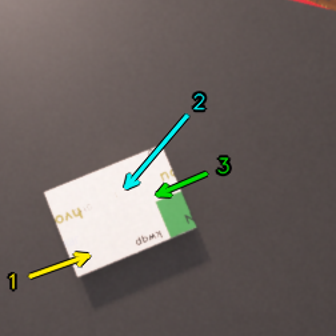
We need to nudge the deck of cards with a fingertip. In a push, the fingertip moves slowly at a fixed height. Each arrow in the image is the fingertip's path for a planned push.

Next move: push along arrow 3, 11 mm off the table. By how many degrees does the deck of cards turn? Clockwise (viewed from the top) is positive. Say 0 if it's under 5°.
0

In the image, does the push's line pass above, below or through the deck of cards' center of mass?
Through it

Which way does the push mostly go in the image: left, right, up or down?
left
